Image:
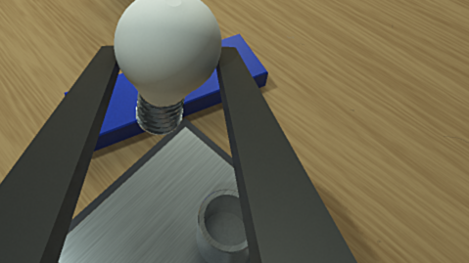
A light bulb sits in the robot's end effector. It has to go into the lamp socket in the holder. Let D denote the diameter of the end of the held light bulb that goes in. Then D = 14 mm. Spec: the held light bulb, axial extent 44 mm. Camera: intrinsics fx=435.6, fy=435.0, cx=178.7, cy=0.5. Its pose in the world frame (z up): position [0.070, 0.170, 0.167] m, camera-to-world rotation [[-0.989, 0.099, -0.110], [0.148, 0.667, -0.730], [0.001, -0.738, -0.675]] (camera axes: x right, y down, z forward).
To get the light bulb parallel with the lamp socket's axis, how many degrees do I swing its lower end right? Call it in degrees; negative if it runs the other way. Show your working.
Lower end at (158, 116)
30 mm back along its center line: (167, 44)
If it were straight, that would be at (155, 51)
The difference has a component of 11.6 px right
At about 3.87 px/mm, that's 11.6 / 3.87 = 3.0 mm
Its top leans asin(3.0 / 30) = 6° that way, so its lower end points left
Final answer: 6
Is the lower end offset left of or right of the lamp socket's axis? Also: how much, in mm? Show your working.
Lower end at (158, 116), lamp socket at (228, 219)
Gap along the axis ≈ 28.2 mm
Pushed straight in, it lands at (161, 162)
Its miss has a component of 70.0 px left
Scale that way ≈ 3.04 px/mm
Offset = 70.0 / 3.04 = 23.0 mm
Final answer: left, 23.0 mm
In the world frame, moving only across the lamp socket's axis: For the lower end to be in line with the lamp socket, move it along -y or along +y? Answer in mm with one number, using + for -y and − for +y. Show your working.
Move right ≈ 23.0 mm, along [-0.98, 0.22, 0.00]
Move farther from the camera ≈ -17.2 mm, along [-0.22, -0.98, 0.00]
y: 23.0 × 0.22 + -17.2 × -0.98 = 21.9 mm
Final answer: -21.9
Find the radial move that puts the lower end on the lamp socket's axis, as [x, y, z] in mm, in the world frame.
[-18.7, 21.8, 0.0]
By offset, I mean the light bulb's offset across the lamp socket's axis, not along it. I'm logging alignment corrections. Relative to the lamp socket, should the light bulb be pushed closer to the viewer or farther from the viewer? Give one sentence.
It should be pushed closer to the viewer.
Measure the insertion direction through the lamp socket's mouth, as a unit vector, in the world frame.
[0.00, 0.00, -1.00]
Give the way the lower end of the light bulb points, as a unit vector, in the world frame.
[0.12, 0.06, -0.99]
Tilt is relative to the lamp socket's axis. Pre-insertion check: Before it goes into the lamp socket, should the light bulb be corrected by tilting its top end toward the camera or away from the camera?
Its top end should be tilted 5° toward the camera.
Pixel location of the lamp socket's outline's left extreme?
(203, 217)
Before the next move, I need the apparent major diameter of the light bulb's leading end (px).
44 px
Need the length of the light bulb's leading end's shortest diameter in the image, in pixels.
36 px
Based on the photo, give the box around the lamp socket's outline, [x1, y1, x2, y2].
[203, 194, 253, 245]
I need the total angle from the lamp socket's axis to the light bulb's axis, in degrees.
8°
